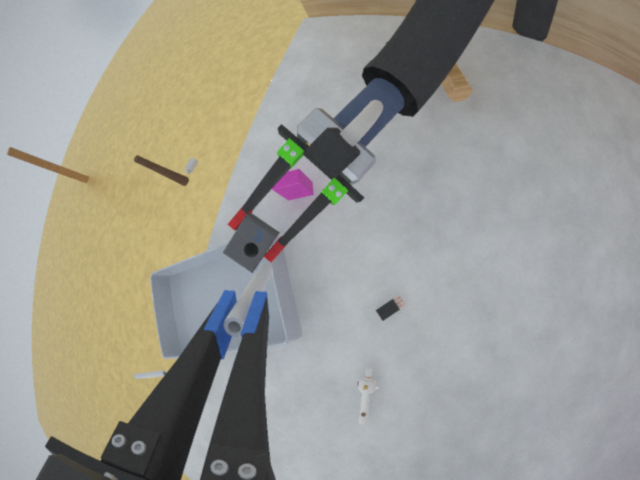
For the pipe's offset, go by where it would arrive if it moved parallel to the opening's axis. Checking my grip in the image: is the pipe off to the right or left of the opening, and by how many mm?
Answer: Right, 14.1 mm
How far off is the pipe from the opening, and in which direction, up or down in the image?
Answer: 15.4 mm down
